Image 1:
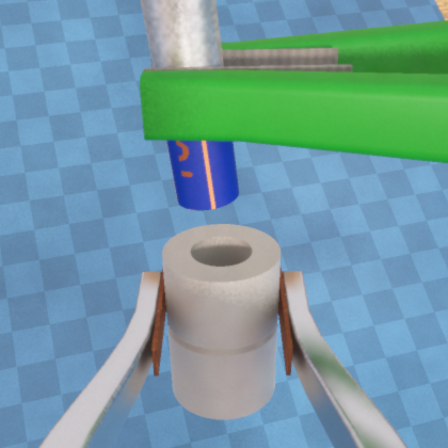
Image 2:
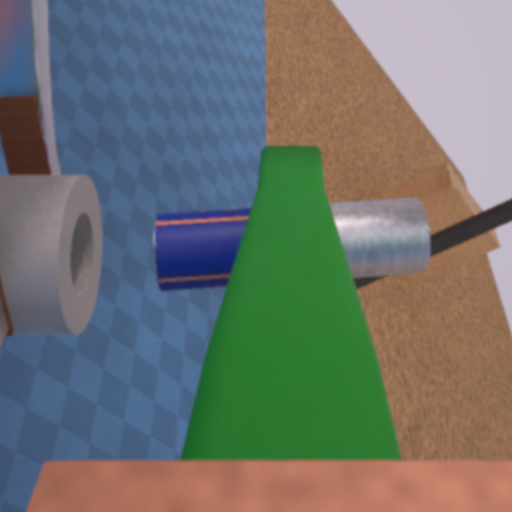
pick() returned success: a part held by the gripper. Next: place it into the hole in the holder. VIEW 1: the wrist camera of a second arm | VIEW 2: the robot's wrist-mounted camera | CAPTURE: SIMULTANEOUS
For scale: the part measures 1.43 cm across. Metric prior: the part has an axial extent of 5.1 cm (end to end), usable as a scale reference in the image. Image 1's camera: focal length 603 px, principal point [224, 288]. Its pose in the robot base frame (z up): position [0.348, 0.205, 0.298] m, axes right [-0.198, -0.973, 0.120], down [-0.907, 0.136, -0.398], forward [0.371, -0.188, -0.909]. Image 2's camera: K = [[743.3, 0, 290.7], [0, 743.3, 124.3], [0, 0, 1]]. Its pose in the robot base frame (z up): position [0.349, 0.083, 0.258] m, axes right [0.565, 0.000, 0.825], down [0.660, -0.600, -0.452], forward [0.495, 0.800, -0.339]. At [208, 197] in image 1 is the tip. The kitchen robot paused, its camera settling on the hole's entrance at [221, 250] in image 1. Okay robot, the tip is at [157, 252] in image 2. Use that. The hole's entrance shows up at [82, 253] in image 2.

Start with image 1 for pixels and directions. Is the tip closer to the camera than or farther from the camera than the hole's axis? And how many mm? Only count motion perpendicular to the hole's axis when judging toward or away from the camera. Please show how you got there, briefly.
Image 1: tip at [208, 197], hole at [221, 250]
Image 2: tip at [157, 252], hole at [82, 253]
Let g be the gap along the axis, d the offset away from image 1's camera, and s the offset to the right in image 1
s ≈ -2.7 mm
In image 1 it looks 12.2 mm out along the axis: 0.87 g + 0.49 d + 0.01 s = 12.2
In image 2 it looks -0.2 mm across the axis (down is positive): 0.82 d + 0.57 s = -0.2
Solving: g = 13.1 mm, d = 1.6 mm
So: Farther, 1.6 mm
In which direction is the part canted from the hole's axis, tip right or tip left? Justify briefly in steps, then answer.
Tip at [208, 197]
30 mm back along its center line: [187, 62]
If it were straight, that would be at [204, 61]
The difference has a component of 16.8 px left
At about 4.94 px/mm, that's 16.8 / 4.94 = 3.4 mm
Its back end leans asin(3.4 / 30) = 7° that way, so its tip points right
So: Right
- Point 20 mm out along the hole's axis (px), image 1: [219, 171]
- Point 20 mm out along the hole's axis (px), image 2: [192, 253]
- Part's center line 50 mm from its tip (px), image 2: [420, 234]
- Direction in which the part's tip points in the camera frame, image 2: [-0.99, 0.05, -0.10]
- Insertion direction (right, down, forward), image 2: [-1.00, 0.00, 0.00]
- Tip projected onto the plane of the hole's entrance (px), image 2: [87, 252]
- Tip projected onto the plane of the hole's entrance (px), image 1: [209, 247]
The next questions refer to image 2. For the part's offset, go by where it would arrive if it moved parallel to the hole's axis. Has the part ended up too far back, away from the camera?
Yes
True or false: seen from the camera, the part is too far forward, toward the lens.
False
